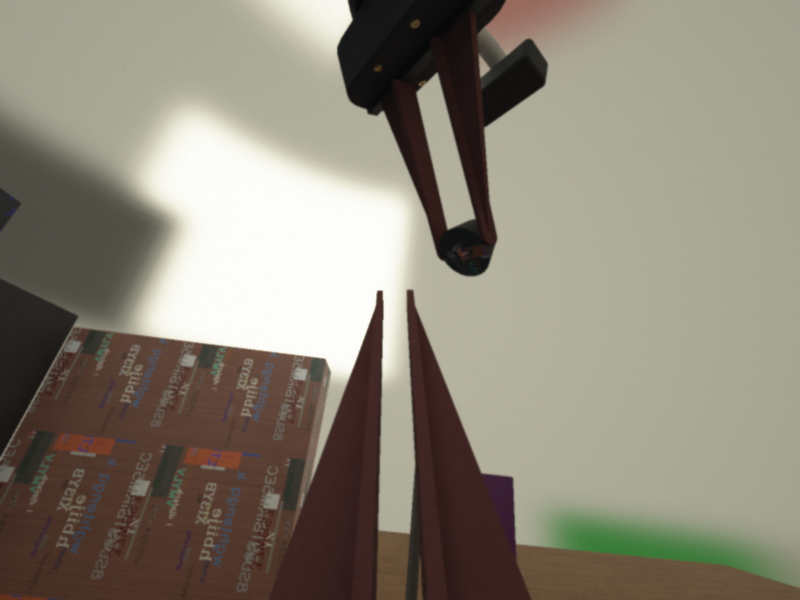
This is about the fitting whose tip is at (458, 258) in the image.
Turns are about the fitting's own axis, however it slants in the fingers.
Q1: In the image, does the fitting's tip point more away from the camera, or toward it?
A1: toward

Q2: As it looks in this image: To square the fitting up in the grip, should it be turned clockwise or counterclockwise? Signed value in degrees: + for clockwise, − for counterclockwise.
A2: -8

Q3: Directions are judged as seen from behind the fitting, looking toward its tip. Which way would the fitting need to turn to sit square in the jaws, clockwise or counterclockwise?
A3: clockwise

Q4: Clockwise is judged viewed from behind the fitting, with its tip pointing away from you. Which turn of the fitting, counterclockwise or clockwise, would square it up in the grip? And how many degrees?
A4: clockwise, 8°
